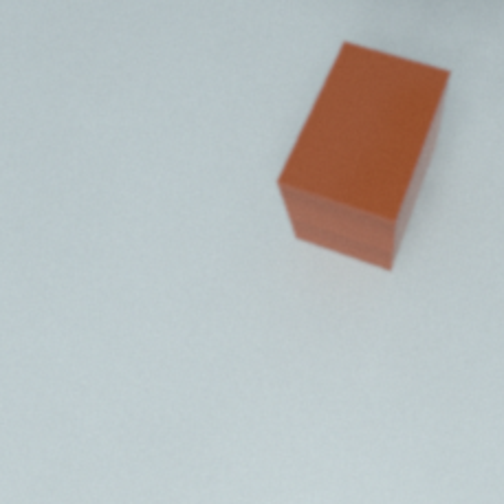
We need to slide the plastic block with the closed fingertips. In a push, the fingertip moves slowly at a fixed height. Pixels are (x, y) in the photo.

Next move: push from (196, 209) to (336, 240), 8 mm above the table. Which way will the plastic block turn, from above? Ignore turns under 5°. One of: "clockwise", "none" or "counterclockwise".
counterclockwise
